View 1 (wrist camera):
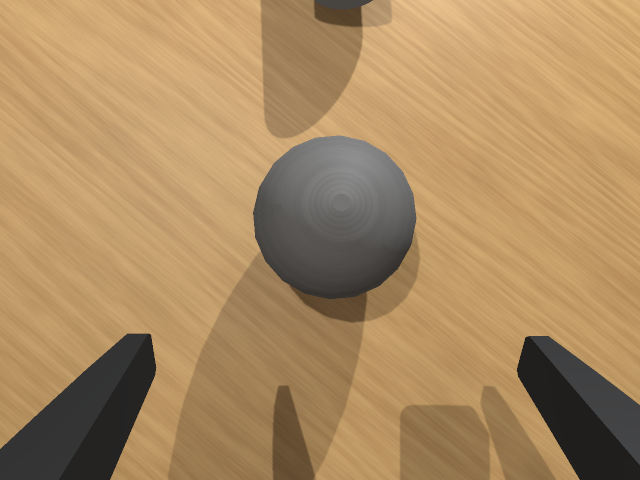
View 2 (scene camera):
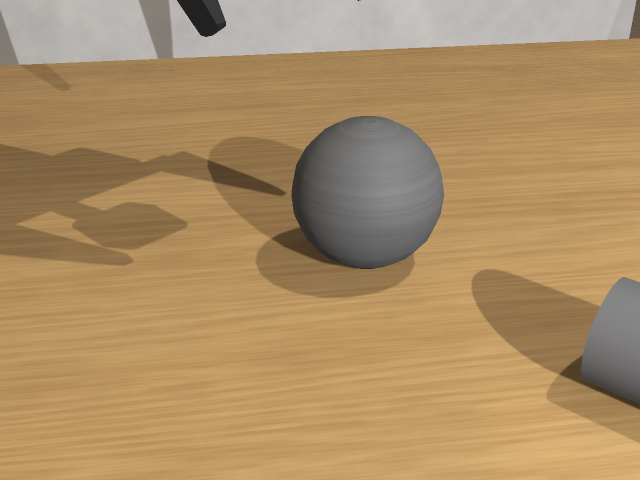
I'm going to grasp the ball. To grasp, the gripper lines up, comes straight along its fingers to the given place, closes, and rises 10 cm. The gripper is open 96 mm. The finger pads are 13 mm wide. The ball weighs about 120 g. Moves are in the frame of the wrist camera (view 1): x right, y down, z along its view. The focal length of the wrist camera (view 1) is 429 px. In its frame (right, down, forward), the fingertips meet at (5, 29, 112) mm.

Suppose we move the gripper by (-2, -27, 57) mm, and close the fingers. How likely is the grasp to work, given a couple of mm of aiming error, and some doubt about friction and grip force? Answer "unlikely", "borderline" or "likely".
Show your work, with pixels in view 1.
Open fingertips: (205, 243) and (449, 247)
Their height above the table: 59 mm
Way in: clear.
The fingers overlap it by 8 mm from their tips.
They meet a corner or a slope.
That's too steep for friction to hold.
Answer: unlikely

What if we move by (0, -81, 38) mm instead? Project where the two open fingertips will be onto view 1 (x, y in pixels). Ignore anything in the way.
(196, 86) and (470, 94)
